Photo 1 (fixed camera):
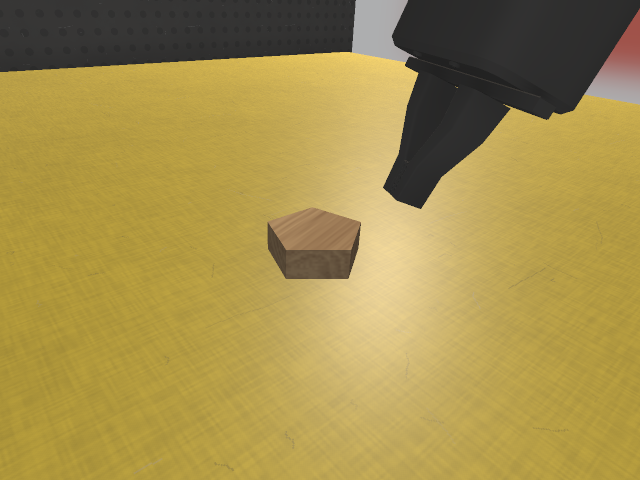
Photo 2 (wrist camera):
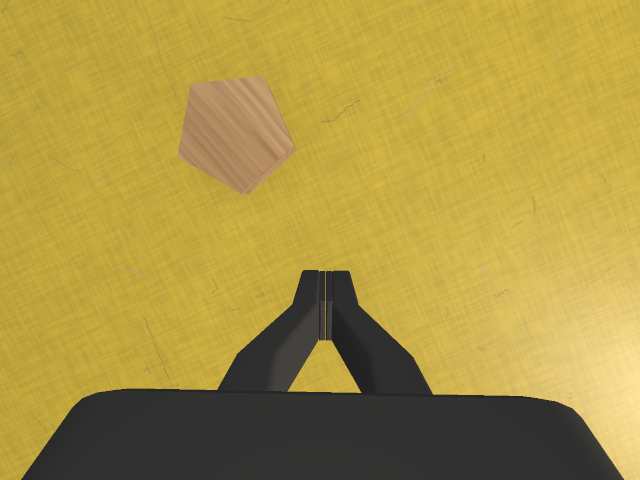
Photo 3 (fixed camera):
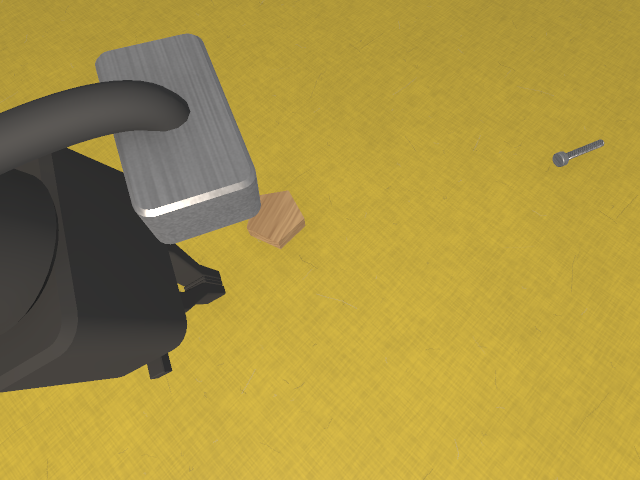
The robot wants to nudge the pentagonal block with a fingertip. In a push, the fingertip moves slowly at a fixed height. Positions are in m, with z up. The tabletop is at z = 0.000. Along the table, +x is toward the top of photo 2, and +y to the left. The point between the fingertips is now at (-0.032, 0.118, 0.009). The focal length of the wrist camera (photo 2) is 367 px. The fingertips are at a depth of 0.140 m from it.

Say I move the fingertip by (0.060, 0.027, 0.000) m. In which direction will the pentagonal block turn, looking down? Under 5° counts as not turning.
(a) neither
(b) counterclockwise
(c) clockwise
b
